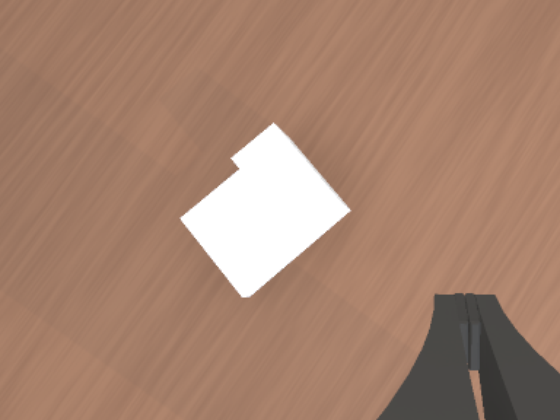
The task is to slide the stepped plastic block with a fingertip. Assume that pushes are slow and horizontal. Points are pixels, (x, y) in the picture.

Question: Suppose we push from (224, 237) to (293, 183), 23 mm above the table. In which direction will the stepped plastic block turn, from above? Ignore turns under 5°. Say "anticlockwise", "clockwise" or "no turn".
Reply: no turn
